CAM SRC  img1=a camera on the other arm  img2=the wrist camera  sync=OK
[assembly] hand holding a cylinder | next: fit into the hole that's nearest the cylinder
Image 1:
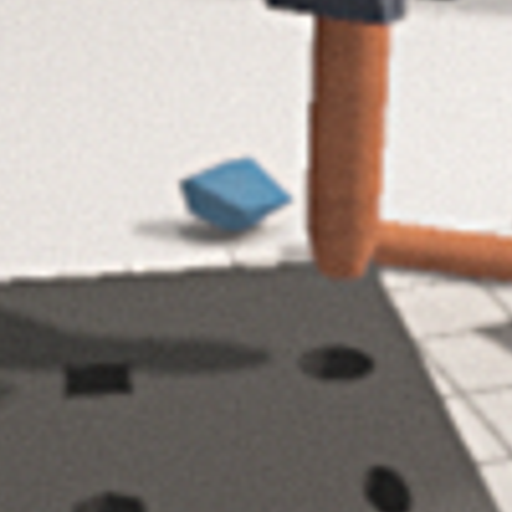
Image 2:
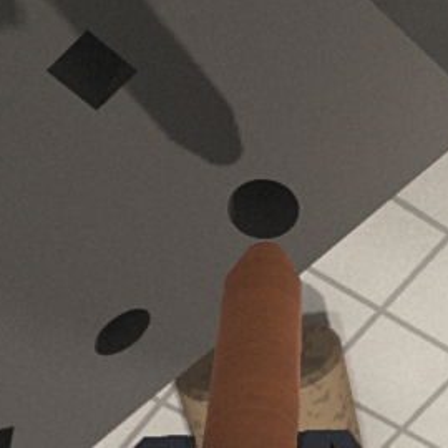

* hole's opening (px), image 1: (336, 363)
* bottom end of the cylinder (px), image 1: (340, 270)
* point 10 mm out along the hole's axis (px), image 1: (337, 288)
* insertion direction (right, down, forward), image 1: [-0.01, 0.94, 0.35]
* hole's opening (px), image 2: (263, 209)
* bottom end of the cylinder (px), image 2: (265, 259)
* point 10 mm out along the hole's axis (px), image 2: (256, 255)
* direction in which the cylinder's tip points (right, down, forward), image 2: [-0.08, -0.42, 0.90]
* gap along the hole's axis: 12 mm
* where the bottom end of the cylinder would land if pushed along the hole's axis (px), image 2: (273, 206)
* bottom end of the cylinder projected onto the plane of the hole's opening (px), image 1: (338, 358)
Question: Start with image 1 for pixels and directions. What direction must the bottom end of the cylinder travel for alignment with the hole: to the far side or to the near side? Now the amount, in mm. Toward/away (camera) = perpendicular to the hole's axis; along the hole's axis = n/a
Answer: near side, 1 mm
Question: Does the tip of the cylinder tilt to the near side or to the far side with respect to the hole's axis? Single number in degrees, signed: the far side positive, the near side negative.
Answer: -2
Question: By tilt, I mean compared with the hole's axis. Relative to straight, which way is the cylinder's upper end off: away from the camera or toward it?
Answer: Its upper end is off away from the camera.
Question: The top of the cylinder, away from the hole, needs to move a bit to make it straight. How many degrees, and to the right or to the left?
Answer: 2° to the left
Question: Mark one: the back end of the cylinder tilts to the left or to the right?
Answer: right
